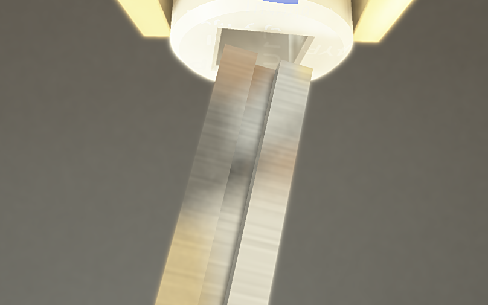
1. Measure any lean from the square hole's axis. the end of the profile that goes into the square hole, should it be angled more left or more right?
left
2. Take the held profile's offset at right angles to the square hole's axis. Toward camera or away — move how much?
3.6 mm away from the camera.
